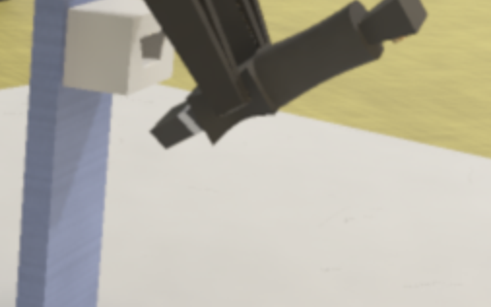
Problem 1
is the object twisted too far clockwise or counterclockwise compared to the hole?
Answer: counterclockwise
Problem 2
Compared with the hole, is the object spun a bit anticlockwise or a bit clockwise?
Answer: anticlockwise
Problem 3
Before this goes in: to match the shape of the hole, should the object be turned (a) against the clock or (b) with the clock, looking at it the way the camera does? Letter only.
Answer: b
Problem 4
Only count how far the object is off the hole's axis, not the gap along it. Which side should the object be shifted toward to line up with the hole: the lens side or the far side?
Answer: the far side
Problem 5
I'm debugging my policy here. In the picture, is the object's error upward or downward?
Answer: Downward
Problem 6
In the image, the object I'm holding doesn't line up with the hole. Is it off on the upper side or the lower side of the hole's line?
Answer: lower
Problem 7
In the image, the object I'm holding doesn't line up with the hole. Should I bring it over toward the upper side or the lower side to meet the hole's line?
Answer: upper
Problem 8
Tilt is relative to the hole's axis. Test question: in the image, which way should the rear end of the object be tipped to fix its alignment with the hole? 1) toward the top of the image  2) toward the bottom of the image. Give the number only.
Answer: 2
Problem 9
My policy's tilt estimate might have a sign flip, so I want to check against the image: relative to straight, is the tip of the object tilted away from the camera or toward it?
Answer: The tip is tilted away from the camera.
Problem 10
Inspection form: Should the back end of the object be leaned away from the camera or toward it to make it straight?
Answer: The back end should be leaned 8° away from the camera.
